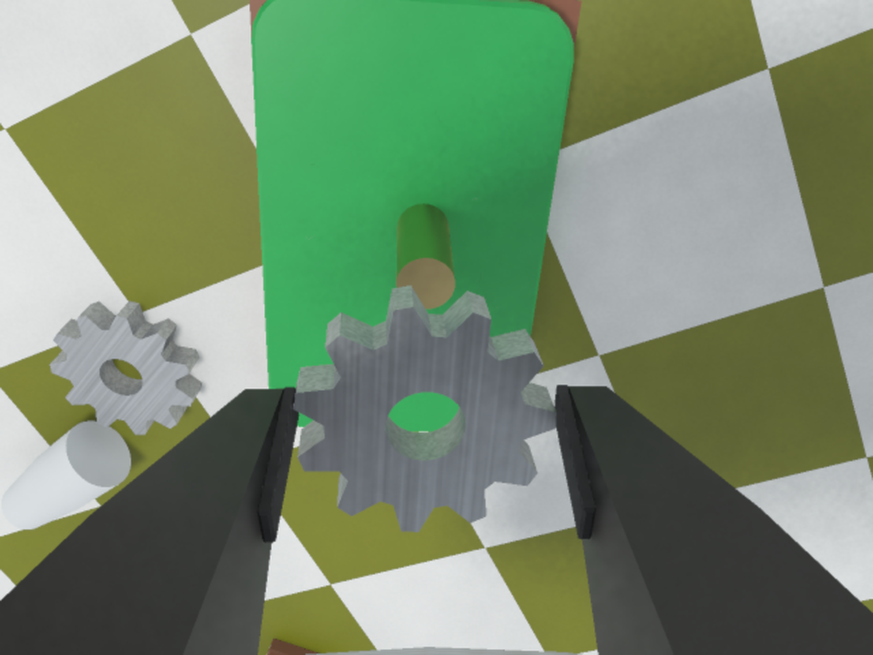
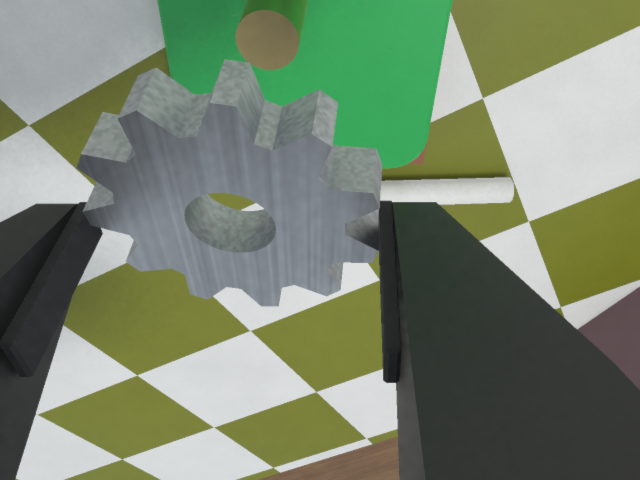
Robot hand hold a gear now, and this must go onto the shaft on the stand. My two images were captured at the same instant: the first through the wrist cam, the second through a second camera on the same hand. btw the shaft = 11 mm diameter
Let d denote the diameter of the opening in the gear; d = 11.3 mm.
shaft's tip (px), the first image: (425, 284)
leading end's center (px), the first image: (422, 400)
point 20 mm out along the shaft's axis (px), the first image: (428, 342)
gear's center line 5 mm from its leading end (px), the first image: (424, 418)
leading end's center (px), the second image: (241, 182)
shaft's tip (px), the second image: (267, 41)
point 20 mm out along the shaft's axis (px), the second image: (249, 103)
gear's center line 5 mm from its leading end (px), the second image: (233, 210)
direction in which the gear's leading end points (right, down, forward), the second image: [0.10, -0.78, 0.62]
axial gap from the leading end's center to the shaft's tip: 37 mm
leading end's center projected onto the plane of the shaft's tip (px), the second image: (275, 46)
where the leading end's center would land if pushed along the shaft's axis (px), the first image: (418, 279)
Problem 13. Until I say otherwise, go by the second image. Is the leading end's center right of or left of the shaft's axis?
right
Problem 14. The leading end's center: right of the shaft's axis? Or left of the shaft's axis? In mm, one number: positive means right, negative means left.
+2
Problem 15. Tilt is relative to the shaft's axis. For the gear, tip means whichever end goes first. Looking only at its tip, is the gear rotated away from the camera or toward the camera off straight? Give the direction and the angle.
Toward the camera, 7°
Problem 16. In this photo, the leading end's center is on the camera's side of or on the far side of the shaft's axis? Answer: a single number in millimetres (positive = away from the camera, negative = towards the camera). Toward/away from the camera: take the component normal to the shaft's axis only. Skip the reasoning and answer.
0
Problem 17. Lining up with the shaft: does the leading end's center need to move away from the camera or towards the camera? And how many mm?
0 mm
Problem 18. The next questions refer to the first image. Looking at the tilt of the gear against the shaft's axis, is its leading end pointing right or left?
left
